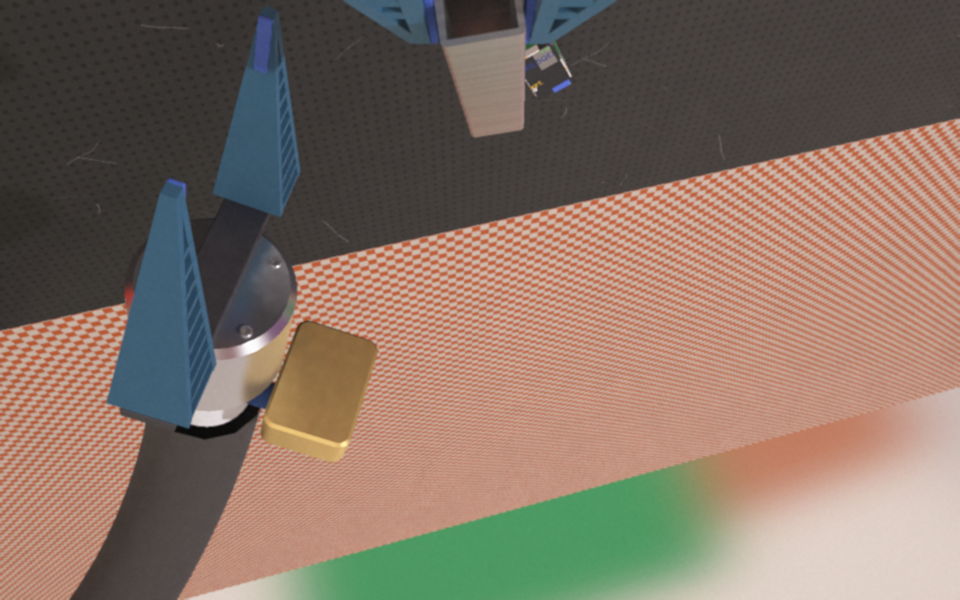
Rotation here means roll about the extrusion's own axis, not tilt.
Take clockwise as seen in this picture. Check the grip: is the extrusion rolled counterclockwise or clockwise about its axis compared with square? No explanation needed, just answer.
counterclockwise
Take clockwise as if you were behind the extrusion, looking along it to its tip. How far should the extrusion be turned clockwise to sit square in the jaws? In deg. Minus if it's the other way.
+9
